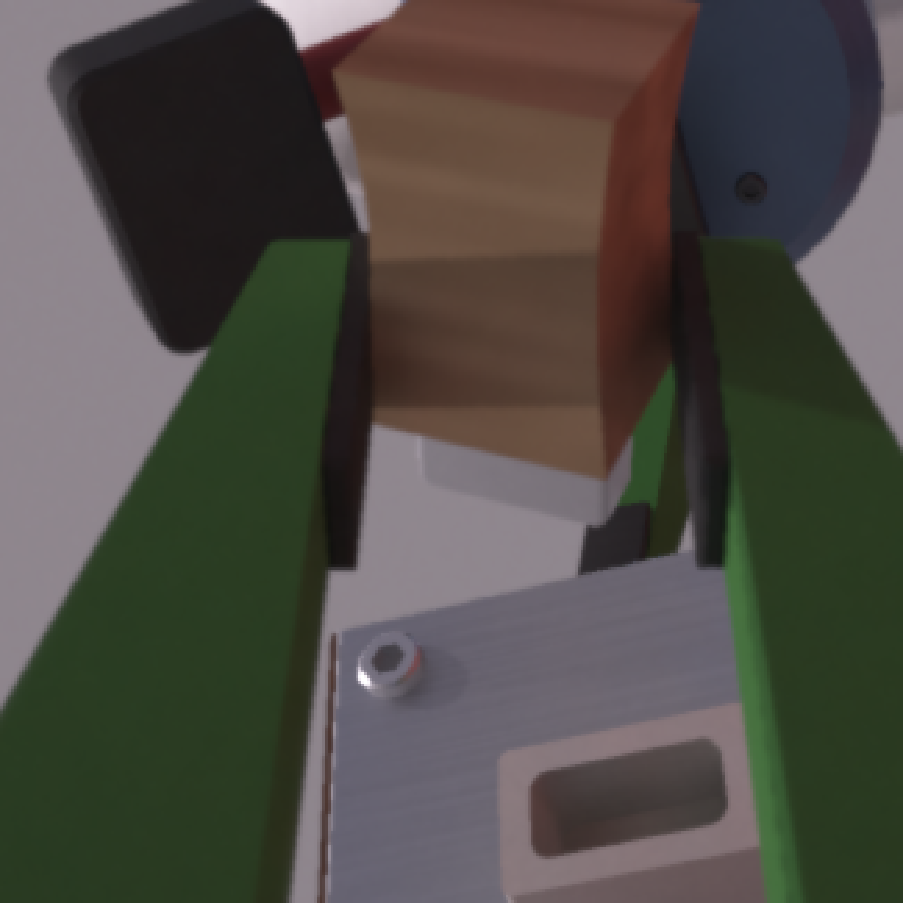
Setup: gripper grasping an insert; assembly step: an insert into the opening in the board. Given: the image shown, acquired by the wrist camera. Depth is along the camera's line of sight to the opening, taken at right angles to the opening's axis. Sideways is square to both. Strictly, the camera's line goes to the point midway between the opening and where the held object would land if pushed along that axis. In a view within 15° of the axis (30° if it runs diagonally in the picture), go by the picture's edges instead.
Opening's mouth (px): (626, 797)
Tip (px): (524, 481)
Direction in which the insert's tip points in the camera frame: [0.00, 0.86, 0.50]
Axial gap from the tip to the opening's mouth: 30 mm
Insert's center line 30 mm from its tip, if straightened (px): (350, 140)
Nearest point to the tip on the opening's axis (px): (491, 550)
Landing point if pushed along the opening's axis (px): (652, 732)
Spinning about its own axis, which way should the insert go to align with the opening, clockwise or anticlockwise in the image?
It should go anticlockwise.
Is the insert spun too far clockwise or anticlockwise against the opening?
clockwise
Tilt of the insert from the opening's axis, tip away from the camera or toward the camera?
Toward
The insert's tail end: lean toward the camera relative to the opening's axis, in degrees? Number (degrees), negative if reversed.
-4
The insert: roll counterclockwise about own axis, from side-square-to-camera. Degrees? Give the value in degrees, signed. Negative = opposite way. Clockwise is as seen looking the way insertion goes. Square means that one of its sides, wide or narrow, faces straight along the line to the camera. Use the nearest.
-22
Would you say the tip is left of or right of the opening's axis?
Right
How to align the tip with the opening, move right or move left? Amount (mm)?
Left, 4 mm
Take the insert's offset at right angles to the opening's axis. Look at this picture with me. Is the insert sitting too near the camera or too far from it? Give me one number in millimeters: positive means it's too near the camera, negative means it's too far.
-4 mm
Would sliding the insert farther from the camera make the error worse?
Yes
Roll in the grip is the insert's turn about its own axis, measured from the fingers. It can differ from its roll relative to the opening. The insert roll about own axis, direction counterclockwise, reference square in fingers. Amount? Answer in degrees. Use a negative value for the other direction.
-21
